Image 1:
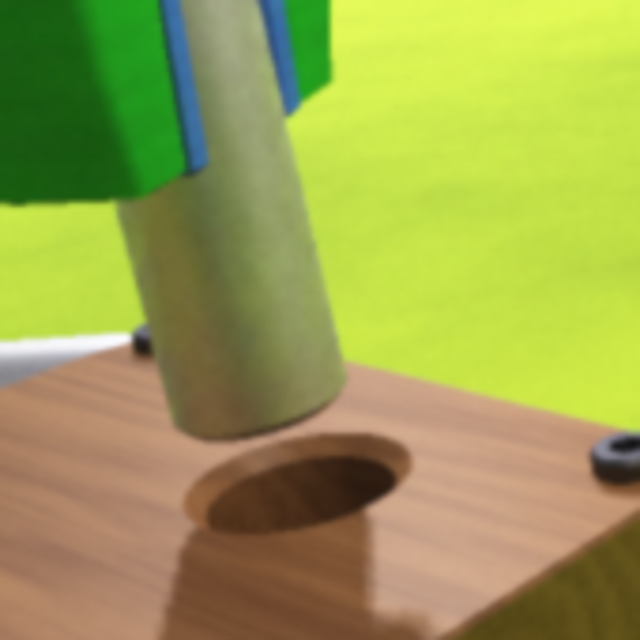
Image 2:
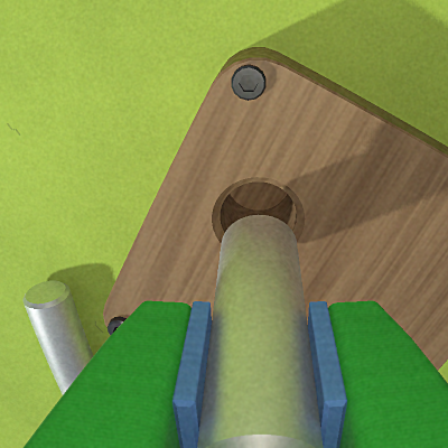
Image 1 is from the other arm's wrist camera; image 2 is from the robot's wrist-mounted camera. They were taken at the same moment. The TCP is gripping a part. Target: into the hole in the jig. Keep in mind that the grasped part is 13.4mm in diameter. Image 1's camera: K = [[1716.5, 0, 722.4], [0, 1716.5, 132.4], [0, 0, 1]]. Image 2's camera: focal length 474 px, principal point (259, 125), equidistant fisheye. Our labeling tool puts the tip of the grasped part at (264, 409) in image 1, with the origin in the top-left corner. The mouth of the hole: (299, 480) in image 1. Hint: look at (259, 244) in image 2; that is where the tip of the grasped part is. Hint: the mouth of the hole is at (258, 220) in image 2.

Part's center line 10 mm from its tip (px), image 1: (233, 288)
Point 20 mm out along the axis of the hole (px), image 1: (257, 236)
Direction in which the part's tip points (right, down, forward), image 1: [0.17, 0.96, 0.24]
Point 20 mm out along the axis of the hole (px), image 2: (257, 278)
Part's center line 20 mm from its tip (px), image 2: (259, 319)
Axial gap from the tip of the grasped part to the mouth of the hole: 6 mm
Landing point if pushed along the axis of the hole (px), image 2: (259, 229)
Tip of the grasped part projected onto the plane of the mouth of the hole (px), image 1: (276, 481)

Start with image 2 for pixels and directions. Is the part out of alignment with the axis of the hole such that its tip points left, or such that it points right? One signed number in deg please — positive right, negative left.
0

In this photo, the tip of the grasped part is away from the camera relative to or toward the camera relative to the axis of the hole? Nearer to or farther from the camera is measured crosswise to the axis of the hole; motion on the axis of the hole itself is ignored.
Away

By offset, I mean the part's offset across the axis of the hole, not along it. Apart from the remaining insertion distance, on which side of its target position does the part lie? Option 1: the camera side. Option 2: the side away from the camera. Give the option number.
2

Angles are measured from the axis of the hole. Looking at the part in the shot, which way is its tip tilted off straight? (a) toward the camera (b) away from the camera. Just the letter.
a

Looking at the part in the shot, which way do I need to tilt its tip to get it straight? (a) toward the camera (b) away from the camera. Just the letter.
b

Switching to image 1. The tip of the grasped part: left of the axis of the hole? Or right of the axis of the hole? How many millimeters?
Left, 2 mm

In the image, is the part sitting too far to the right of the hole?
No
